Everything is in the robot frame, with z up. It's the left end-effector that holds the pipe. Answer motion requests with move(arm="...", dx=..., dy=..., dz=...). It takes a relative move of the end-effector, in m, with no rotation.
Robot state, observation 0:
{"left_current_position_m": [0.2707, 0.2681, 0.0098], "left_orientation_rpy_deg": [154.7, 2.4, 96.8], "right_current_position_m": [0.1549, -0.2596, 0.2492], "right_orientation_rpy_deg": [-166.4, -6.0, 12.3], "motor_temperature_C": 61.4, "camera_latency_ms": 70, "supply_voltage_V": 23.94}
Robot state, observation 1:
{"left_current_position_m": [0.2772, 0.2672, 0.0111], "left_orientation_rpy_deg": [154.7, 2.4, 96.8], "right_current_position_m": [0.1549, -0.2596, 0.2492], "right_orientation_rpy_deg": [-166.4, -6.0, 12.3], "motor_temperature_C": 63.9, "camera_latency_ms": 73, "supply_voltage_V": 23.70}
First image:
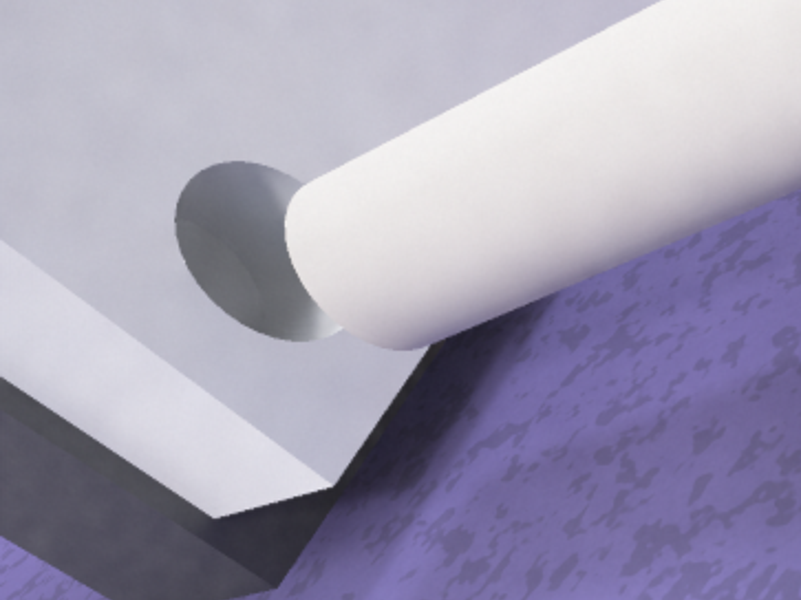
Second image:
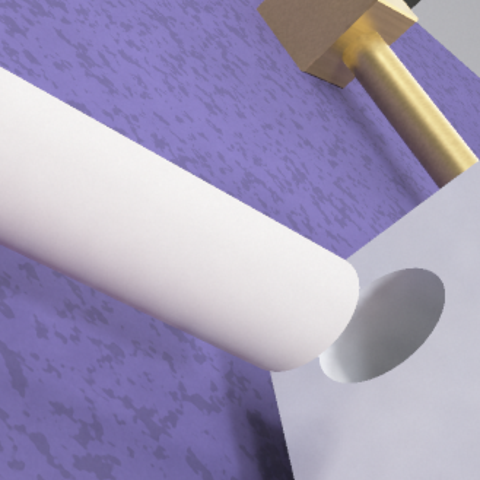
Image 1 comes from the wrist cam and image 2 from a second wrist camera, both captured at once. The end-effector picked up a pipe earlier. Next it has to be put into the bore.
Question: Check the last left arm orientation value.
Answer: [154.7, 2.4, 96.8]

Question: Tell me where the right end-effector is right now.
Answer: [0.1549, -0.2596, 0.2492]
